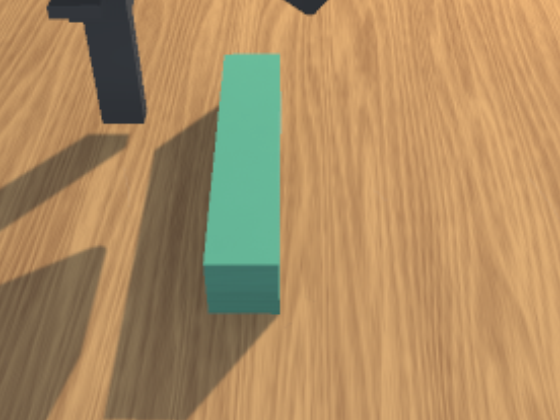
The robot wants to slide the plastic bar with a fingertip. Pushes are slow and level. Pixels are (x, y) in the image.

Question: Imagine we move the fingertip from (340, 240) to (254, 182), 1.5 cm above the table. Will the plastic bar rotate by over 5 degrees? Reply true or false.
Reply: true
